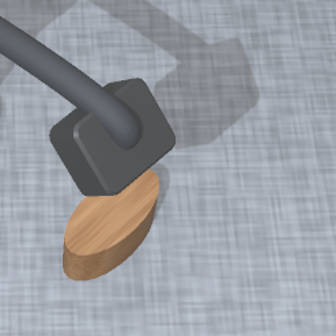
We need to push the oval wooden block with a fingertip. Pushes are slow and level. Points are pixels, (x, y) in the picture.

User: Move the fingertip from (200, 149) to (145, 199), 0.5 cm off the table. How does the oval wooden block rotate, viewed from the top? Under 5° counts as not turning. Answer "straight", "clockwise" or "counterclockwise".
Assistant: straight
